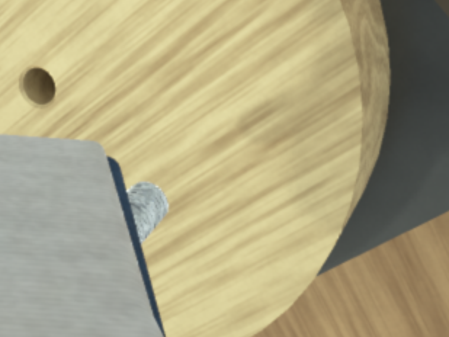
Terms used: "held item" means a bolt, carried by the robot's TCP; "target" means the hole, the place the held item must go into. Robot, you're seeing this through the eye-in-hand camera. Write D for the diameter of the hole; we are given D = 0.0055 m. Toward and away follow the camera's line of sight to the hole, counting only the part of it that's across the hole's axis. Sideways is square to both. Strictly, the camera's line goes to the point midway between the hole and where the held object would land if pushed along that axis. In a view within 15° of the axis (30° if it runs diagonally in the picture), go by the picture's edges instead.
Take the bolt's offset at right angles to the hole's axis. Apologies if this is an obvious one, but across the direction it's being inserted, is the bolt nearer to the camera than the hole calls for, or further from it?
nearer
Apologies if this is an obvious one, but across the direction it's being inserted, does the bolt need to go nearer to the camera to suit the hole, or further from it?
further
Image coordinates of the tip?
(148, 200)
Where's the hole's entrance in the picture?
(37, 87)
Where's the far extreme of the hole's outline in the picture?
(25, 96)
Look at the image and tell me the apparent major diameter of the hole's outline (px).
39 px
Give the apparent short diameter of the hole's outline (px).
31 px
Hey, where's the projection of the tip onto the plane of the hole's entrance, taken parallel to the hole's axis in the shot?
(199, 153)
